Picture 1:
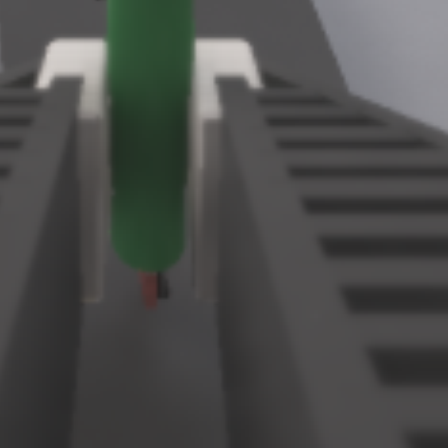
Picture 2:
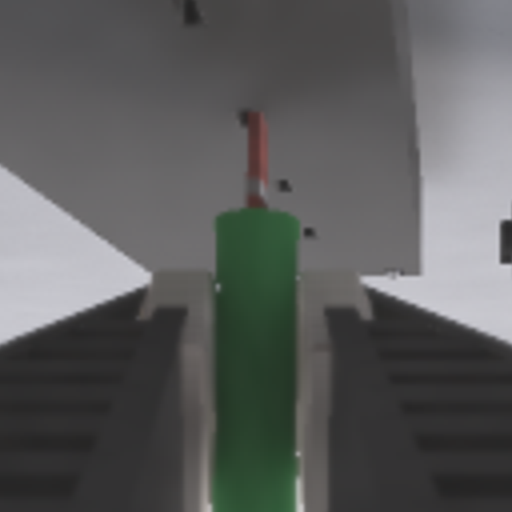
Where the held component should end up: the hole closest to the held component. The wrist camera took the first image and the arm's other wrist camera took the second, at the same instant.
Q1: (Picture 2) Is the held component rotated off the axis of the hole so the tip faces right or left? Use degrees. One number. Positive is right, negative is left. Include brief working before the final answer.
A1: Tip at (258, 120)
30 mm back along its center line: (255, 390)
If it were straight, that would be at (255, 390)
The difference has a component of 0.0 px right
At about 9.27 px/mm, that's 0.0 / 9.27 = 0.0 mm
Its rear end leans asin(0.0 / 30) = 0° that way
Final answer: 0

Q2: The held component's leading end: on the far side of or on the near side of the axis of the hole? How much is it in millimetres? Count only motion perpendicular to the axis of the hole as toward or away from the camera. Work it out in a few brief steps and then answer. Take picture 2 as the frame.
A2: Picture 2: tip at (258, 120), hole at (245, 119)
Picture 1: tip at (147, 291), hole at (158, 277)
Let g be the gap along the axis, d the offset away from picture 2's camera, and s the offset to the right in picture 2
s ≈ 1.4 mm
In picture 2 it looks 0.1 mm out along the axis: 0.96 g + 0.29 d = 0.1
In picture 1 it looks -1.7 mm out along the axis: 0.62 g + 0.79 d - 0.01 s = -1.7
Solving: g = 1.0 mm, d = -2.9 mm
Final answer: near side, 2.9 mm
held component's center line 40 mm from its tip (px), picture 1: (150, 58)
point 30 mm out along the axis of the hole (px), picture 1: (161, 113)
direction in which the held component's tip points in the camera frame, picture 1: [-0.01, 0.72, 0.69]
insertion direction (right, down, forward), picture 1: [-0.01, 0.72, 0.69]
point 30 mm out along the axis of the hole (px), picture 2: (243, 383)
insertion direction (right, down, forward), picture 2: [0.01, -0.99, 0.12]
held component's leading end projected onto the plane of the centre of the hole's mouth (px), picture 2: (258, 111)
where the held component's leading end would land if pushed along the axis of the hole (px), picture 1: (147, 295)
